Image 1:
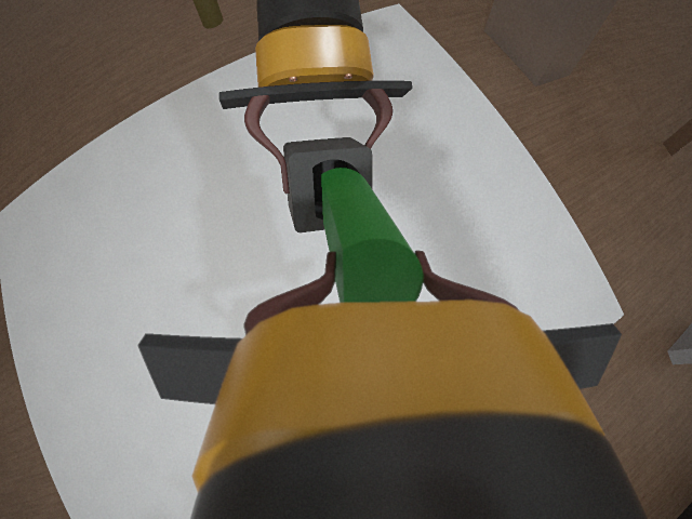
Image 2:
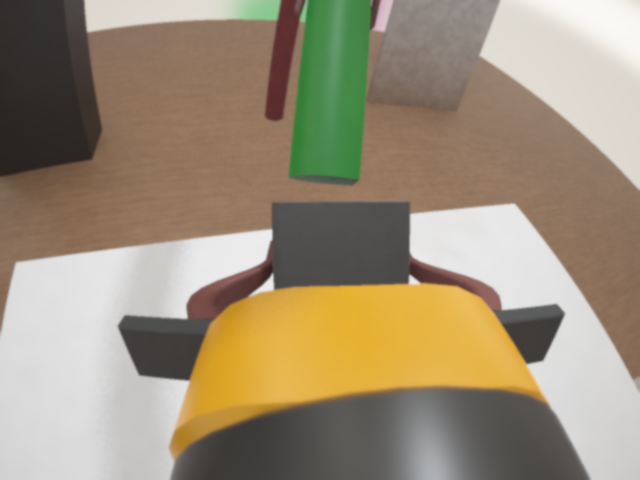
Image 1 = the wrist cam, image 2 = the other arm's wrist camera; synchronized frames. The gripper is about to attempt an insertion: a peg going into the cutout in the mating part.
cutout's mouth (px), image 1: (332,190)
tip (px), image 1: (340,198)
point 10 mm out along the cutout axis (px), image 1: (336,195)
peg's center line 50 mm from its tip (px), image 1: (353,232)
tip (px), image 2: (331,180)
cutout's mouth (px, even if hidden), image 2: (337,202)
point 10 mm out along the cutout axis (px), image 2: (337,178)
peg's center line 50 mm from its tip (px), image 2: (340,70)
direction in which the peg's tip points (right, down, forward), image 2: [-0.09, 0.99, 0.08]
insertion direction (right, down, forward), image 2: [0.01, 1.00, 0.09]
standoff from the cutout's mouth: 9 mm
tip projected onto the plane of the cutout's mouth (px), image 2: (331,202)
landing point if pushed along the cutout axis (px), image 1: (337,193)
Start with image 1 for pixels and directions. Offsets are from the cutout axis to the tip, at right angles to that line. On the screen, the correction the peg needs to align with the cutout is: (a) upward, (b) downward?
(a) upward
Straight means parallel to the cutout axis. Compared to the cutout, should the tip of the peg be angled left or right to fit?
Left.
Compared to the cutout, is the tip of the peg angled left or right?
Right.
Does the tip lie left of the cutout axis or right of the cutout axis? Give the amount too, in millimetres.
right, 2 mm
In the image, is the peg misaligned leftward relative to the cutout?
No
